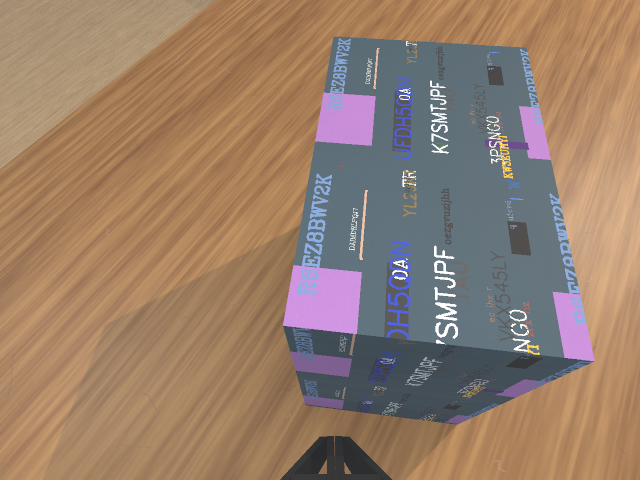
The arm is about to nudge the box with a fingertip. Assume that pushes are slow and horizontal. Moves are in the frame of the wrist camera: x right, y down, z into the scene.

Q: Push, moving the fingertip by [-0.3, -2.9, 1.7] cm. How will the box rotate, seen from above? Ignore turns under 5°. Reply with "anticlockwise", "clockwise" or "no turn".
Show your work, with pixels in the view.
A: The push goes from [334, 447] to [320, 308].
In the view, it goes mostly up.
The center of mass is at [401, 249]. Projected to the push's height, it's at [409, 223].
The push's line passes left of the center of mass.
Pushing up, left of the center of mass, turns it clockwise.
Answer: clockwise

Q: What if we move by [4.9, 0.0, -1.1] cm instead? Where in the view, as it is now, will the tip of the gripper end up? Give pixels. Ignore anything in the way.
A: [582, 476]

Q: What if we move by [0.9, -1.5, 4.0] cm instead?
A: [357, 337]

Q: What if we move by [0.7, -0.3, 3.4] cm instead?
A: [352, 382]

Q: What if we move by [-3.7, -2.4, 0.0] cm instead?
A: [169, 342]

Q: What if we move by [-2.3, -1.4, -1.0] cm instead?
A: [222, 403]
